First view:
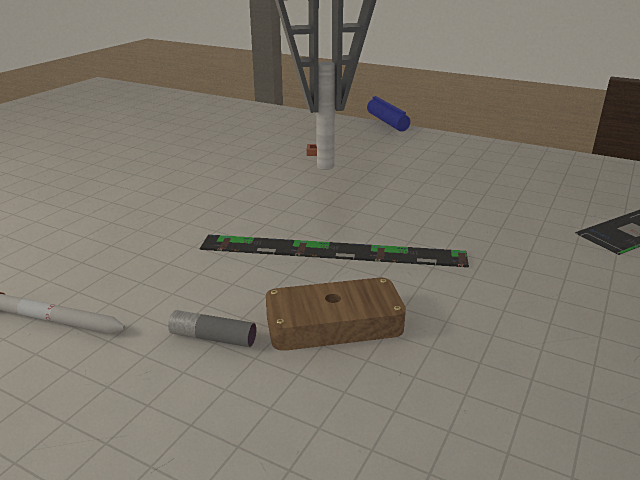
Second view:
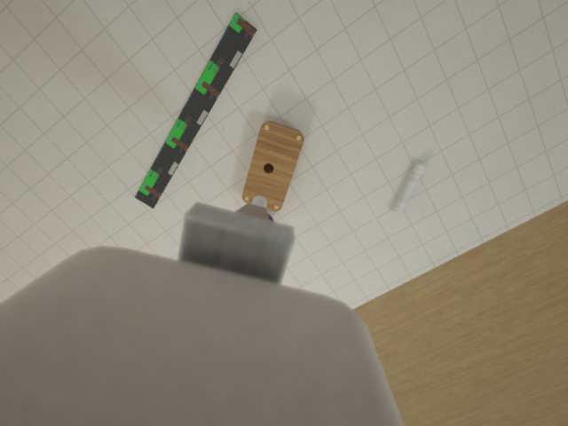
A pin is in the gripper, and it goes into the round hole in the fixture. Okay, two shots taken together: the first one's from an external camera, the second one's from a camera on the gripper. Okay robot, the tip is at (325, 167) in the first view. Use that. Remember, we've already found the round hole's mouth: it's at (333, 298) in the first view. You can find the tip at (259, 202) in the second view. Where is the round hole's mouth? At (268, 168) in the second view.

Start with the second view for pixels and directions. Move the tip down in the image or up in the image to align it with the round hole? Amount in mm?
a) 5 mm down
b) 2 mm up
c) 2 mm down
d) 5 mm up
d
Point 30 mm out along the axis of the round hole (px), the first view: (333, 255)
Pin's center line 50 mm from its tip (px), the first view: (325, 71)
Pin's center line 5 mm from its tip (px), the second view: (259, 204)
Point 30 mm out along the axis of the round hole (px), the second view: (266, 175)
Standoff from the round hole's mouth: 85 mm
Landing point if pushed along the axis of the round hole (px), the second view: (267, 173)
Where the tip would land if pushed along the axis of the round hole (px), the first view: (325, 299)

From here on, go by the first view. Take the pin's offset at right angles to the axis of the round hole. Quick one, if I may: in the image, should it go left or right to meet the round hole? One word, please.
right

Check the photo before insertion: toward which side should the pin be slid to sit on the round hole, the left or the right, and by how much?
The right, 5 mm

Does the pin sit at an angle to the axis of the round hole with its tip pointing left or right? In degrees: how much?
0.0 degrees
